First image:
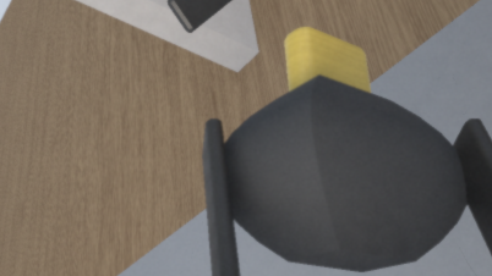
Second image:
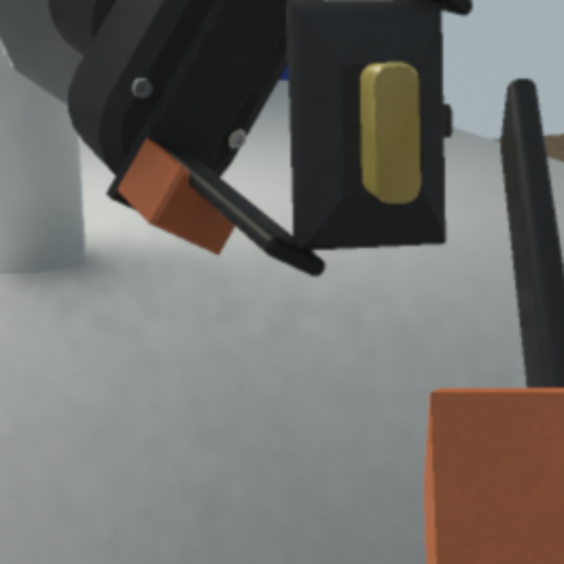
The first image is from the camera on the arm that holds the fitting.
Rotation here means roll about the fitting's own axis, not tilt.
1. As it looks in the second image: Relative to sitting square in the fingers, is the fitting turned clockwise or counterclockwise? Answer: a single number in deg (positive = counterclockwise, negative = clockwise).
31

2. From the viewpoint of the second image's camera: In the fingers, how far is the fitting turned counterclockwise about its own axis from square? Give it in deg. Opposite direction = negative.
31
